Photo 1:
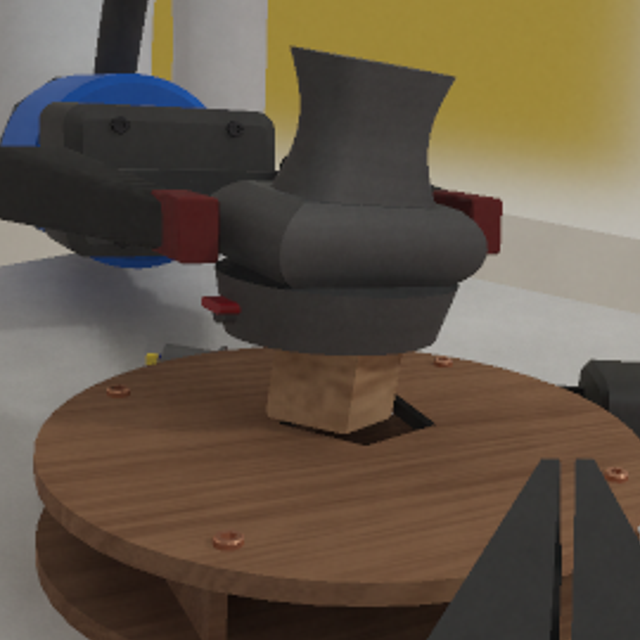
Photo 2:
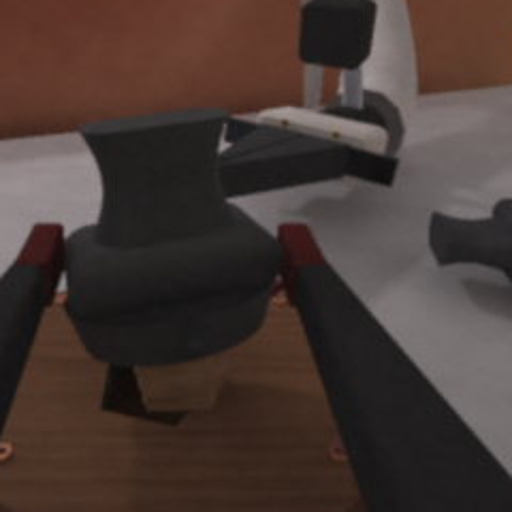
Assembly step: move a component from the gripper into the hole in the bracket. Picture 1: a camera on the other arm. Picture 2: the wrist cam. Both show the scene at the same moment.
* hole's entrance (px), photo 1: [356, 415]
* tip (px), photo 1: [323, 411]
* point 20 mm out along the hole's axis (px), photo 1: [362, 329]
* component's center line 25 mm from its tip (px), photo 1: [340, 301]
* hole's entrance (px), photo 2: [155, 385]
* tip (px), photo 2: [181, 383]
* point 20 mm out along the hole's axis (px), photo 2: [154, 323]
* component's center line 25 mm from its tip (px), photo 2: [173, 305]
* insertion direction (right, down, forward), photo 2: [0.00, 0.96, 0.30]
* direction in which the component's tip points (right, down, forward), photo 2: [0.10, 0.95, 0.29]
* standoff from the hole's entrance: 1 mm
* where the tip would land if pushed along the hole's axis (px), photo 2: [181, 387]
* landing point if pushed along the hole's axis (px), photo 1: [323, 417]

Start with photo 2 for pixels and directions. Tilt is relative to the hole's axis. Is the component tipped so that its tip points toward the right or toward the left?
Its tip points toward the right.

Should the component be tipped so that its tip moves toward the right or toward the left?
Its tip should move toward the left.

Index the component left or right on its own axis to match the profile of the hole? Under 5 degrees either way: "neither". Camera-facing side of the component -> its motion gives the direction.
left

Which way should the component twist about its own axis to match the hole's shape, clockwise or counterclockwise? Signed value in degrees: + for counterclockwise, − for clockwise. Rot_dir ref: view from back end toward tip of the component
-14

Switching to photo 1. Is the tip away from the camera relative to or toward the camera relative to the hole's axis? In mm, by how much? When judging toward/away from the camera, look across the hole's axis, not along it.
toward, 2 mm

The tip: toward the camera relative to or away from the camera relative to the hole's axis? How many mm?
toward, 2 mm

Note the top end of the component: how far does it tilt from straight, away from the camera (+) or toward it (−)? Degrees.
2°
